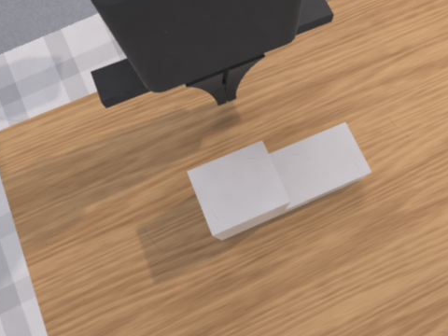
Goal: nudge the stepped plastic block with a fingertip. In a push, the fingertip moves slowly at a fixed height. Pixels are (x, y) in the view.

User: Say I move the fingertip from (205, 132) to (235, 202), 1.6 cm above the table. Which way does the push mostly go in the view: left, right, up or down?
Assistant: down

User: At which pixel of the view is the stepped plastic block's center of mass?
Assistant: (266, 185)

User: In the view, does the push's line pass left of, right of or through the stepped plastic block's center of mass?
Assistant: Left of it

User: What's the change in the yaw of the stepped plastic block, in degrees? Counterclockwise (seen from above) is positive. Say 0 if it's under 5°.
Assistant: 22
